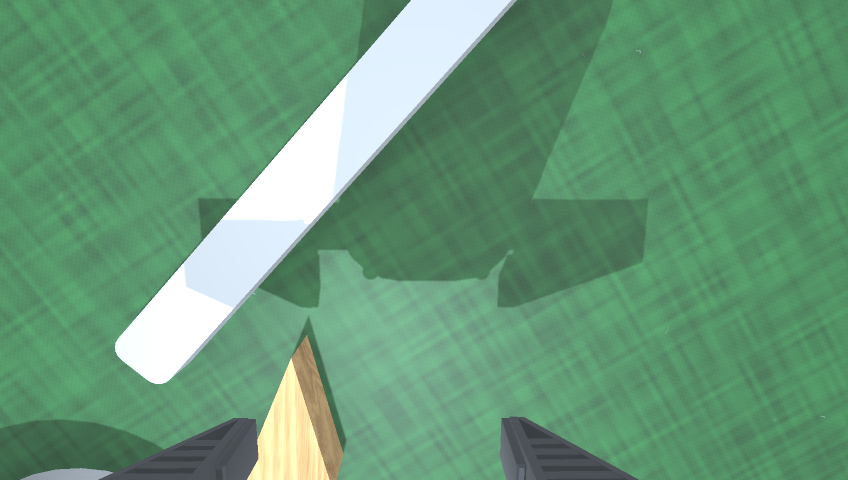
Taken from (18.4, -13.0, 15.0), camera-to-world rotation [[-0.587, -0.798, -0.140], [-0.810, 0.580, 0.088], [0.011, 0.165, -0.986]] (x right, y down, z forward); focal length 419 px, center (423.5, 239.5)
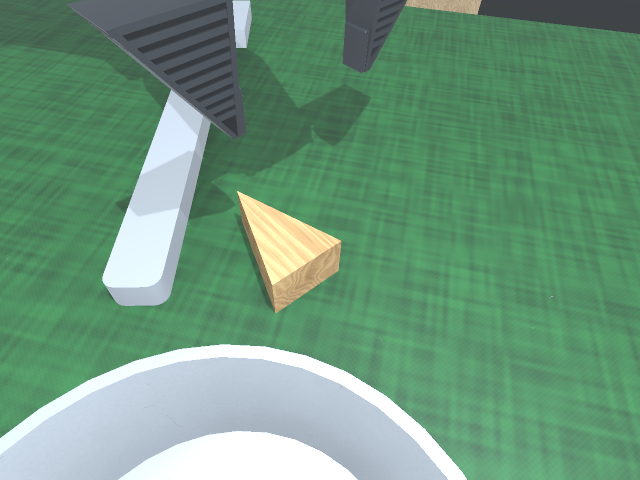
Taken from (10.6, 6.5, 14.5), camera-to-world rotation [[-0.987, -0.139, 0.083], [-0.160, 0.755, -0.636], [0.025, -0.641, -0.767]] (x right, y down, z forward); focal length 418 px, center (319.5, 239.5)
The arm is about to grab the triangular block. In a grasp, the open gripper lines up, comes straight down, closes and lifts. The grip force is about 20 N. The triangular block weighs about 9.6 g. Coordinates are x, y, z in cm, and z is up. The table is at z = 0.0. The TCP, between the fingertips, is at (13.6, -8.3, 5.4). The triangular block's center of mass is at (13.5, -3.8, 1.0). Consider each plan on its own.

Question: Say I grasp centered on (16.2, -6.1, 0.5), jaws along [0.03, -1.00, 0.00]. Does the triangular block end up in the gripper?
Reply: No

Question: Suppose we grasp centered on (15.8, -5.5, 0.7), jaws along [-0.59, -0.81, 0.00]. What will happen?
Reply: A finger hits the wrench on the way in.

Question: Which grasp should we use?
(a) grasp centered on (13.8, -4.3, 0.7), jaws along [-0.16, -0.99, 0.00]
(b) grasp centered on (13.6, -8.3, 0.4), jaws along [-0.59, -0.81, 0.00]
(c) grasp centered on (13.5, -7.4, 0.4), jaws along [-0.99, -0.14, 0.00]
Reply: (a)

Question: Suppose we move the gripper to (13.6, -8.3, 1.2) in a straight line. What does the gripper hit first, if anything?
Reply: The triangular block
